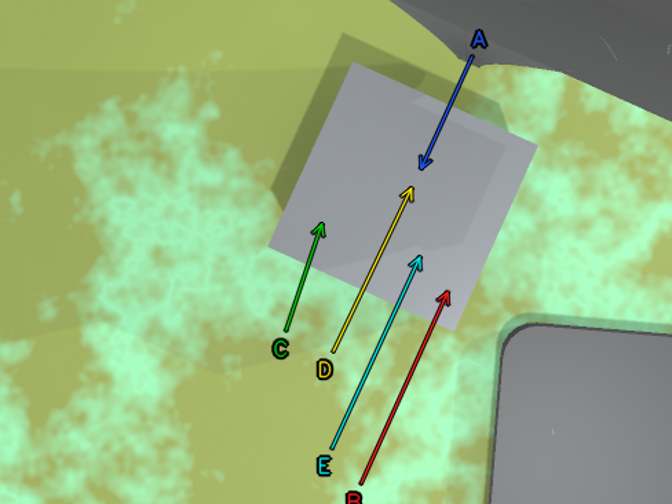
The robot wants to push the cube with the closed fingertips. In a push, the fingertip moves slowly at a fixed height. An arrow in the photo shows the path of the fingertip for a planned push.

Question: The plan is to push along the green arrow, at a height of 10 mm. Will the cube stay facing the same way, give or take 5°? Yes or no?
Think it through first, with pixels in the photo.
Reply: The push goes from (285, 330) to (321, 224).
In the photo, it goes mostly up.
The center of mass is at (407, 199).
The push's line passes left of the center of mass.
Pushing up, left of the center of mass, turns it clockwise.
Answer: No
